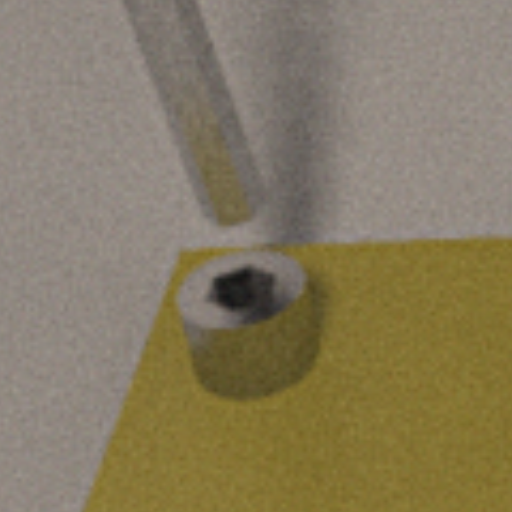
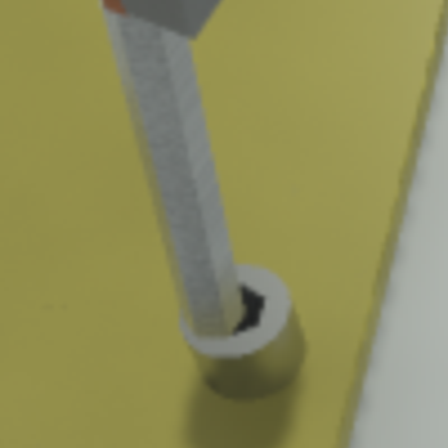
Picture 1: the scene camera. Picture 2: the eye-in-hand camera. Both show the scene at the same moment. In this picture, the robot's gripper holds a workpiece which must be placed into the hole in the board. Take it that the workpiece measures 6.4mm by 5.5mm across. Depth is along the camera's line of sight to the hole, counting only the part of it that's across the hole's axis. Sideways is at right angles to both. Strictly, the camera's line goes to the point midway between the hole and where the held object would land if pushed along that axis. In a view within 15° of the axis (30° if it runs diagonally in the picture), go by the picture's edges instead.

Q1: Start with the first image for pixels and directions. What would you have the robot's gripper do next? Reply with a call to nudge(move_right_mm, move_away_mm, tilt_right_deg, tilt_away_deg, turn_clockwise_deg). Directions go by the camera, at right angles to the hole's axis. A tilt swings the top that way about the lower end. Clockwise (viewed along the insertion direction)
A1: nudge(-1.3, -4.5, 7, -5, -17)
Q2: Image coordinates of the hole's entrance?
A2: (241, 288)
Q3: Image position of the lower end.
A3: (237, 212)
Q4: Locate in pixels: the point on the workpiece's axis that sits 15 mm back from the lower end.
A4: (188, 79)
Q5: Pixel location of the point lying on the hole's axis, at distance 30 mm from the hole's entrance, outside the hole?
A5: (179, 20)
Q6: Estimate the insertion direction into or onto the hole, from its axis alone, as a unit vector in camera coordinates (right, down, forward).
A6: [0.09, 0.85, 0.52]
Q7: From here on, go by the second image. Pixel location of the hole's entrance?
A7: (234, 310)
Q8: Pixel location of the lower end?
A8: (213, 317)
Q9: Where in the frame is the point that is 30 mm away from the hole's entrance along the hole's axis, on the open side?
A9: (160, 128)
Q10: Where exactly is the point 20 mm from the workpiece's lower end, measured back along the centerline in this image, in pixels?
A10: (188, 207)
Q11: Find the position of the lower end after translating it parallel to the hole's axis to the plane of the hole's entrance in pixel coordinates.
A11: (226, 346)
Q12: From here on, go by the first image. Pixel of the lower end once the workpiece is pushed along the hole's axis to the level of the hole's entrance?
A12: (248, 258)
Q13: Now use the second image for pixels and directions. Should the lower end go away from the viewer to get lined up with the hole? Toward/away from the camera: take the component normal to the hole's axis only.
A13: Yes
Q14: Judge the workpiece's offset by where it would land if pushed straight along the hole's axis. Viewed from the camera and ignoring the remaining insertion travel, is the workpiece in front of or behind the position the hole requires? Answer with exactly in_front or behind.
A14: in_front
